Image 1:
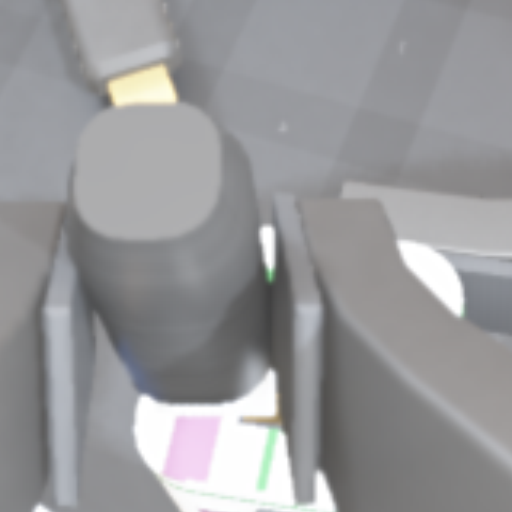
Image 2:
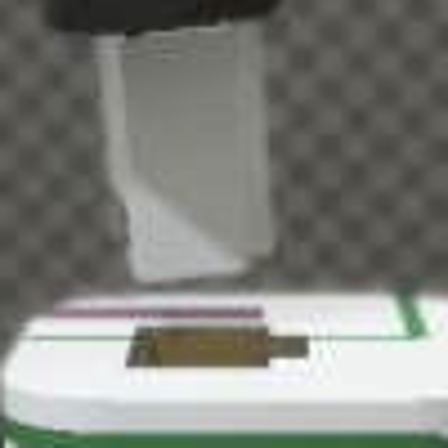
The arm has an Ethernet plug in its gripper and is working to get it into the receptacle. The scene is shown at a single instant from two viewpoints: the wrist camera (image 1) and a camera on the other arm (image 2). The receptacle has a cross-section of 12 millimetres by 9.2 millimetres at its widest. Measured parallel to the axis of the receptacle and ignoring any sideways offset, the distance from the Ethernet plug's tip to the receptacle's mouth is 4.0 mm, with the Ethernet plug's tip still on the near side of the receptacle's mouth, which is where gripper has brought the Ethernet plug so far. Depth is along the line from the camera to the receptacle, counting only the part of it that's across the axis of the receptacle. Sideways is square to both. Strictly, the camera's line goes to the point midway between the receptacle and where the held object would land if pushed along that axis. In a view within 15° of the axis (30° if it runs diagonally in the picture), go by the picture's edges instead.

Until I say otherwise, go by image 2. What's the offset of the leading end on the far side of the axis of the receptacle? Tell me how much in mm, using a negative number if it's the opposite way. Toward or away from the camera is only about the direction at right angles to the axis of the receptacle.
8.6
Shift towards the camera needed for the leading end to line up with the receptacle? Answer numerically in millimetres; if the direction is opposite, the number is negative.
8.6
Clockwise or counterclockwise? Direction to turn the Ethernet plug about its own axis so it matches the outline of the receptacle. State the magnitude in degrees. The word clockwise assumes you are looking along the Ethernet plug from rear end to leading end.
10.6° clockwise
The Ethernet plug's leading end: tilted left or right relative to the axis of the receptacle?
Right
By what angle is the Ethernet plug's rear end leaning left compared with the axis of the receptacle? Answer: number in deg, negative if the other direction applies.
3.7
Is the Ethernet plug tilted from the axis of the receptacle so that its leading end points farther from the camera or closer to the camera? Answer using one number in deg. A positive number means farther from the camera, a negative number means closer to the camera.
6.6
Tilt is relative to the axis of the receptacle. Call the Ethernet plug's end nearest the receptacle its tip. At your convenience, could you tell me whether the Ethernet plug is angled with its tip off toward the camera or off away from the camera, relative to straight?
Away
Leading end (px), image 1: (215, 383)
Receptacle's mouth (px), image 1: (308, 395)
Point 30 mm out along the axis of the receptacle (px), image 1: (255, 260)
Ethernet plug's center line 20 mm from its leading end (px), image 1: (192, 312)
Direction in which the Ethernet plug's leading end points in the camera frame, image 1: [0.12, 0.39, 0.91]
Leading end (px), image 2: (179, 256)
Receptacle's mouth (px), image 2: (200, 346)
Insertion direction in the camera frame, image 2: [0.00, 0.96, 0.26]
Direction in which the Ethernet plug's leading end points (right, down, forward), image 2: [0.06, 0.93, 0.37]
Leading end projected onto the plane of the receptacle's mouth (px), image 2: (180, 319)
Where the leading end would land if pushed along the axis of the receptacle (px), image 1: (223, 398)
